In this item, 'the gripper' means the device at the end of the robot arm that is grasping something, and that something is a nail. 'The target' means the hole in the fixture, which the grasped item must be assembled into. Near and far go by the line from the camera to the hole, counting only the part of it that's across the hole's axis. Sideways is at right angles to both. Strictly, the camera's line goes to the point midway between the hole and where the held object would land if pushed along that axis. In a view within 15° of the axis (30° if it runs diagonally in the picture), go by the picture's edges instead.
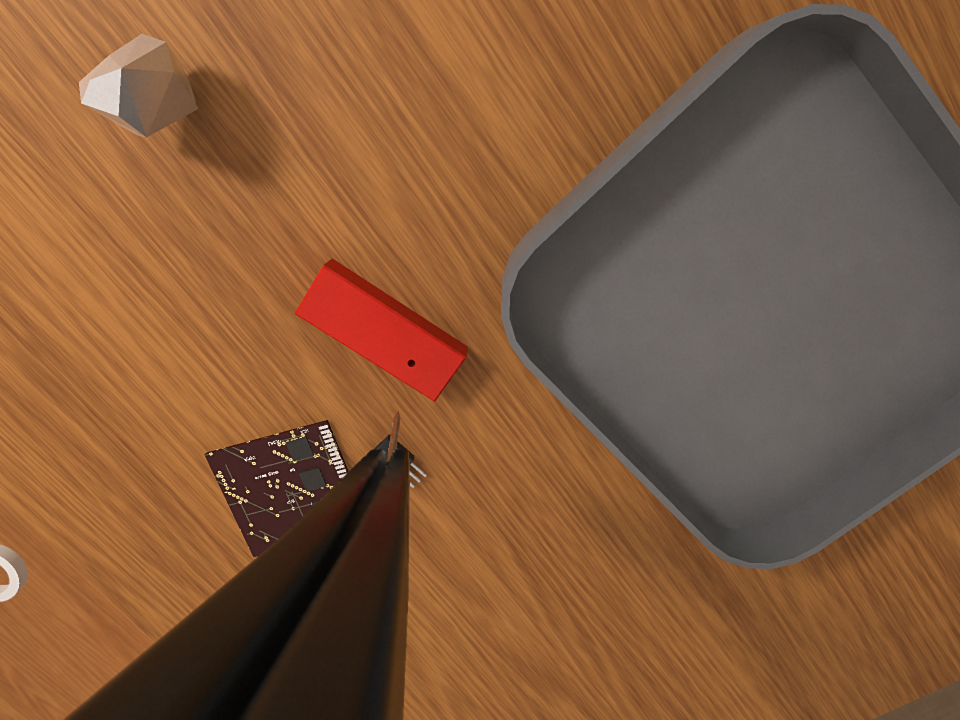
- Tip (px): [398, 411]
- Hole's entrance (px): [411, 363]
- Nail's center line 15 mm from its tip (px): [392, 445]
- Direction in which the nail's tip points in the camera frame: [0.00, -0.59, 0.81]
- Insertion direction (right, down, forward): [0.03, -0.32, 0.95]
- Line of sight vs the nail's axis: 41 degrees
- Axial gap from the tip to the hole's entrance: 35 mm
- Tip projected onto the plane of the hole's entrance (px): [412, 371]

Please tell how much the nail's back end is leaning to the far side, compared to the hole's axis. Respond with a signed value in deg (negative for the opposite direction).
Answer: 16

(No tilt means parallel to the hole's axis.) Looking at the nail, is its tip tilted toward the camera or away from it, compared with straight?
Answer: toward

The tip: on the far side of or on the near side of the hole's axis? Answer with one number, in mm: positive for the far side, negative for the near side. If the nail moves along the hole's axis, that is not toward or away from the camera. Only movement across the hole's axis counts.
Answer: 3

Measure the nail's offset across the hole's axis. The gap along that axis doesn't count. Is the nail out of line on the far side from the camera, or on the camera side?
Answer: On the far side from the camera, 3 mm.

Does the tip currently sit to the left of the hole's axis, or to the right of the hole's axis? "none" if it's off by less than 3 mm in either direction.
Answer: none

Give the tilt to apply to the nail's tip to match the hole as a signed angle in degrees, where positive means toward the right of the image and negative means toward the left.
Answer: +7°
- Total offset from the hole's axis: 3 mm
